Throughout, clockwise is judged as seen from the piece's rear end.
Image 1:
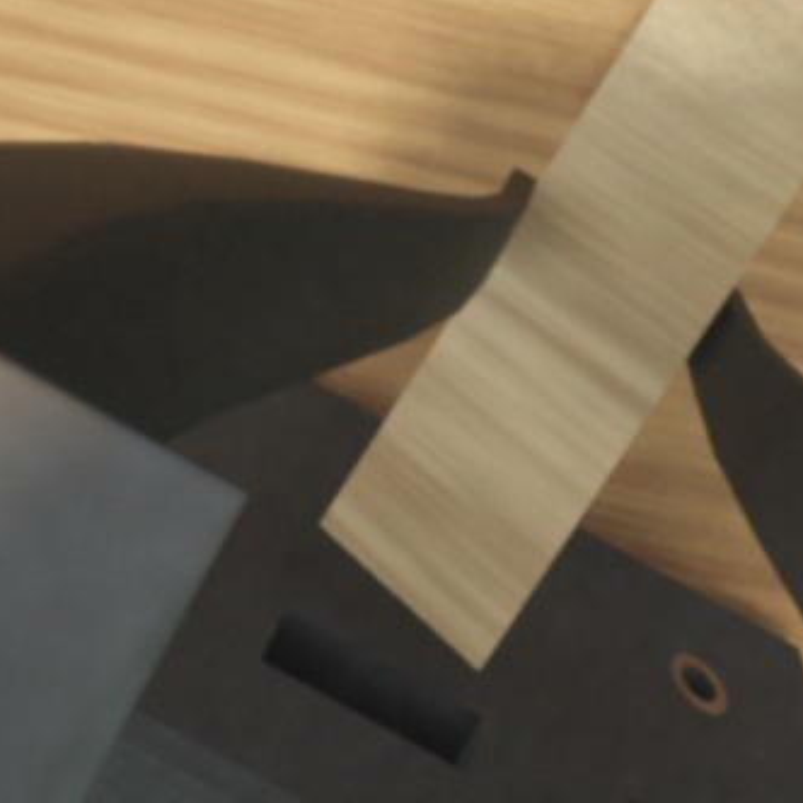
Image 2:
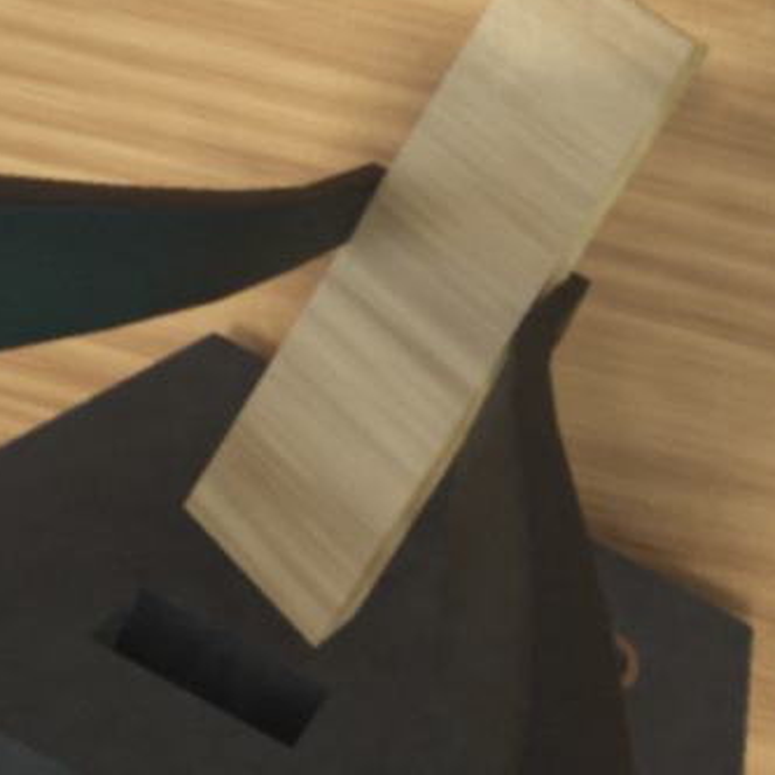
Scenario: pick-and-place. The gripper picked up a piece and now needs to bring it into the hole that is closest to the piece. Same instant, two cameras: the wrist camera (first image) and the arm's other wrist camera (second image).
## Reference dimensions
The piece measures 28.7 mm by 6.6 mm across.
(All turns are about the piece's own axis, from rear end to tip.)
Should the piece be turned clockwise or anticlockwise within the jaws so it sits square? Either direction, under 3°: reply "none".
anticlockwise
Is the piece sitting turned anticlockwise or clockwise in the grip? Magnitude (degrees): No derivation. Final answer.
clockwise, 15°
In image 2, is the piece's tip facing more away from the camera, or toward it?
away
